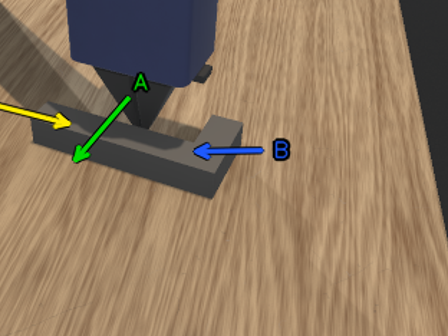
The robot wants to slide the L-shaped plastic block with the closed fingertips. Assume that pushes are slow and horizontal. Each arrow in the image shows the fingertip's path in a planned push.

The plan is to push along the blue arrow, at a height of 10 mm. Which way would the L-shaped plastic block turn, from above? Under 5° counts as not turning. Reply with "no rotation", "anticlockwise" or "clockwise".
no rotation
